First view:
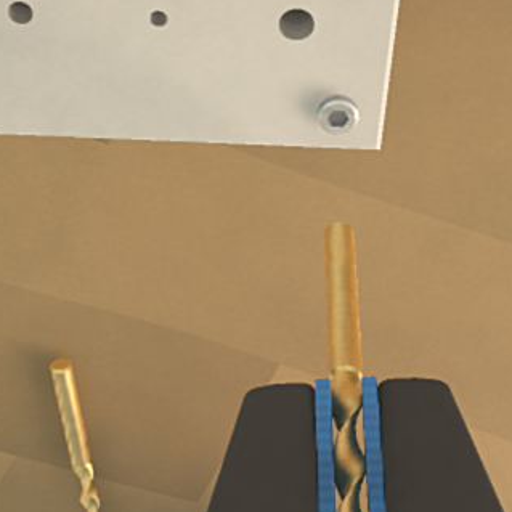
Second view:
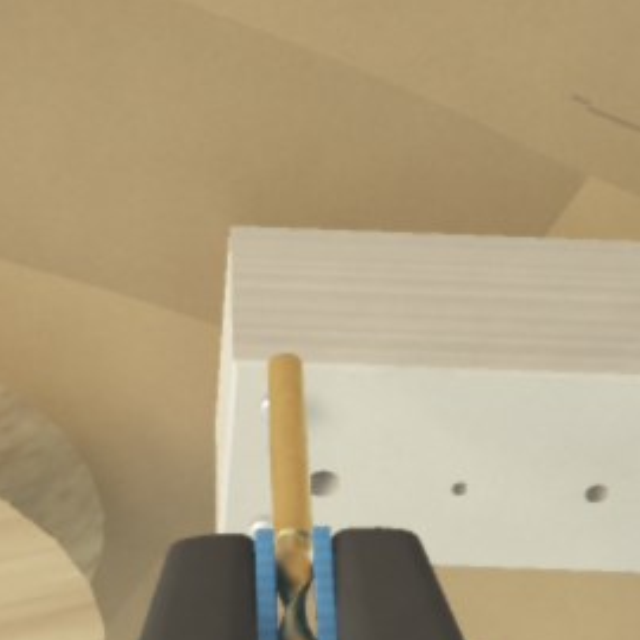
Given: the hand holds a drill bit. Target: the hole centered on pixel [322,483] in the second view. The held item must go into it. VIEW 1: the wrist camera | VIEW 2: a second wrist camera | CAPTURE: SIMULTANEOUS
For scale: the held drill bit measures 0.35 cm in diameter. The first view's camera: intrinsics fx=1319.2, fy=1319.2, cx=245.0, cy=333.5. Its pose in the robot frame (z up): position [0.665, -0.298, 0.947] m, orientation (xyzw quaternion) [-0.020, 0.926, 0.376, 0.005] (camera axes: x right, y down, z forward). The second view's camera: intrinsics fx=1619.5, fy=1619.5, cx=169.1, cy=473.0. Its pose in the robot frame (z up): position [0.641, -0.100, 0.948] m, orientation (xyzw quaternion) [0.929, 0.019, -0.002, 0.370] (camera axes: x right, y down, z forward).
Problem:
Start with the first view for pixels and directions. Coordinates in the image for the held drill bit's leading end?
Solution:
[338, 232]

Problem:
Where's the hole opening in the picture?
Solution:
[296, 24]

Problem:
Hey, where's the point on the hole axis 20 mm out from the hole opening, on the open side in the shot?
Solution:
[297, 131]

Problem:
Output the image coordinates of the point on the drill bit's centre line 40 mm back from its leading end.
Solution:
[351, 498]

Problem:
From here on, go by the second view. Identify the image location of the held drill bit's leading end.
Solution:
[284, 364]

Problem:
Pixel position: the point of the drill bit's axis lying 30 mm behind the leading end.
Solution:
[295, 596]

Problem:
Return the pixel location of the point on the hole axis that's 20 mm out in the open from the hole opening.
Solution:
[332, 621]

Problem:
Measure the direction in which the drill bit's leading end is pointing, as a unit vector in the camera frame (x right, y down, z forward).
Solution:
[0.02, -0.69, 0.72]

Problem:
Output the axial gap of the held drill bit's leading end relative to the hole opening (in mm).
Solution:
7.5 mm

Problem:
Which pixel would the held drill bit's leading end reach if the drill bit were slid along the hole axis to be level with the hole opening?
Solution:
[282, 316]

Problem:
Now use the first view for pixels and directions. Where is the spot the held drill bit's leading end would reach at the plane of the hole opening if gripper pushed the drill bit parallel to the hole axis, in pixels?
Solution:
[337, 192]

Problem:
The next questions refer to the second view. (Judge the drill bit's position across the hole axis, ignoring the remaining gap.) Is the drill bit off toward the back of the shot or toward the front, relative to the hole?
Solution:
Toward the front

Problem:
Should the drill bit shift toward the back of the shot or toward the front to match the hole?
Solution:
Toward the back

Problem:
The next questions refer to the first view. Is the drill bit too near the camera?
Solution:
No

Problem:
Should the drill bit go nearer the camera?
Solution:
Yes

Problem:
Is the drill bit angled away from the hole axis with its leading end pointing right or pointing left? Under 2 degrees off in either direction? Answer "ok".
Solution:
ok
